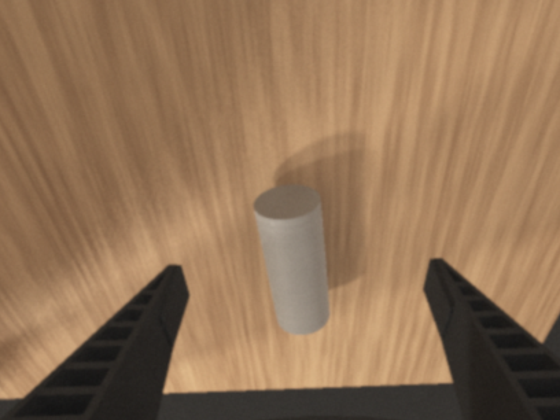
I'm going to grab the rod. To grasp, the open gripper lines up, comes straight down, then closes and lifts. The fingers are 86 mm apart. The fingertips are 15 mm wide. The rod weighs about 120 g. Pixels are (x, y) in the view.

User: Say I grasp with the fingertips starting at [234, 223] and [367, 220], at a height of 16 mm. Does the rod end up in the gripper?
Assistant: Yes
